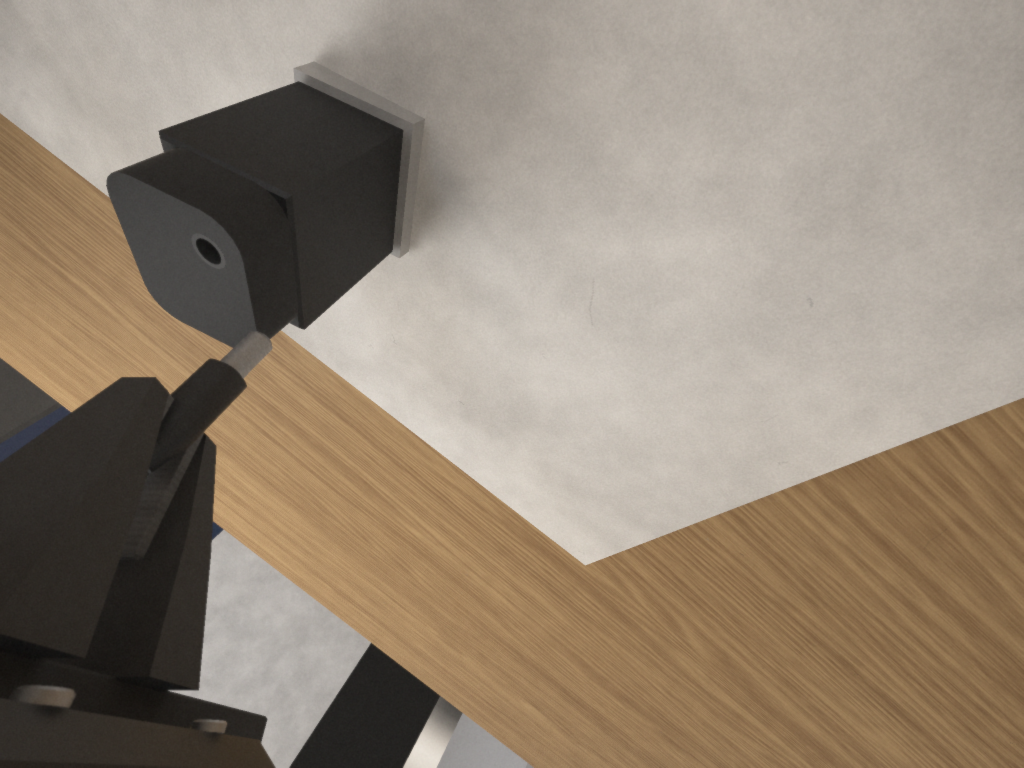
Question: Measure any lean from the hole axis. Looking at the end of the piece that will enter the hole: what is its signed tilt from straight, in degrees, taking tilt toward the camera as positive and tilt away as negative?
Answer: 4°
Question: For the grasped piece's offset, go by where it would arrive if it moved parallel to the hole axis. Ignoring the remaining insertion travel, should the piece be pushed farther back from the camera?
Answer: Yes.
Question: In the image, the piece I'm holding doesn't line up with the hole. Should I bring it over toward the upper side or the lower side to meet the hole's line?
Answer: upper
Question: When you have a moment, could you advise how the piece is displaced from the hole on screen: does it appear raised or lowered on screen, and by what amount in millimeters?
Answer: Lowered, 20.1 mm
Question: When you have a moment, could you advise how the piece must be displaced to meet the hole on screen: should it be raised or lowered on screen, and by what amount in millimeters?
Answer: Raised, 20.1 mm
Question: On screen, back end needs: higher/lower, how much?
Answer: Higher, 4°
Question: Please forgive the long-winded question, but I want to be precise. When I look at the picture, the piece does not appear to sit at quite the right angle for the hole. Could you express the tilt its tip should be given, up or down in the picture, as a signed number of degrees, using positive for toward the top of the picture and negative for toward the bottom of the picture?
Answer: -4°
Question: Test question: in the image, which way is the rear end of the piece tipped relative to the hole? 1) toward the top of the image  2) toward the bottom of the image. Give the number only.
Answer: 2
